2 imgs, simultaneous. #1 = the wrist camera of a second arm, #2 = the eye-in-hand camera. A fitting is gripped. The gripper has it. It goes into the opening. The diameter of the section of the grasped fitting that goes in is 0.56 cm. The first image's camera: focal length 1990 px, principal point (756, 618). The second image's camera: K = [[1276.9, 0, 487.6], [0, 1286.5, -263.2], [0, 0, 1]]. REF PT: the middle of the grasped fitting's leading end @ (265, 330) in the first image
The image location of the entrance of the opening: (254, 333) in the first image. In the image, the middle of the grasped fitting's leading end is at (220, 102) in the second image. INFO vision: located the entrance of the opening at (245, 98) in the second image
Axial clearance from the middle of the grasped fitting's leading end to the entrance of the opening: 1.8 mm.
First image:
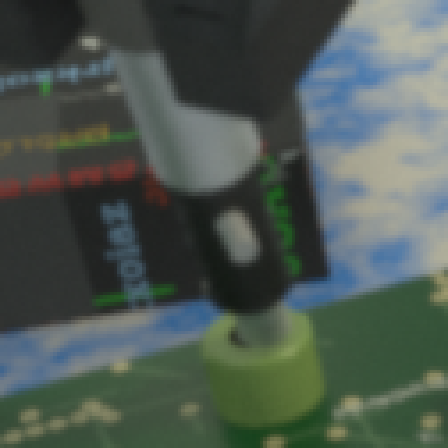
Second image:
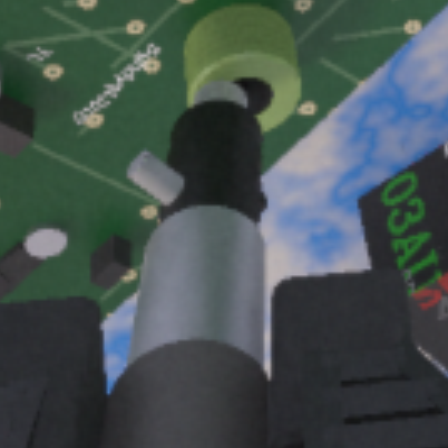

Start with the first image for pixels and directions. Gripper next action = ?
Tilt the fitting's rear end 4° right and 15° to the far side, pivoting on its tip. Shift the fitting 0.1 cm left and 0.3 cm to the far side. Then guide it straight in.
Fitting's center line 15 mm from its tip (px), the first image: (231, 229)
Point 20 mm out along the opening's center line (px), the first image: (213, 167)
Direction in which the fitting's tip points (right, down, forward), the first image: [0.03, 0.56, 0.83]
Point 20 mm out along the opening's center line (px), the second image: (264, 250)
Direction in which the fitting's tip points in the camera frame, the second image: [-0.15, -0.26, 0.95]
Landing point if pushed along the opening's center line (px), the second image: (219, 90)
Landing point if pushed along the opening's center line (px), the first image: (268, 344)

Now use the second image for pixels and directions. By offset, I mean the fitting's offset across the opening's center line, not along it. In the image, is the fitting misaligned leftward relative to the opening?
Yes

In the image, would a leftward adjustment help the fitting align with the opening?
No
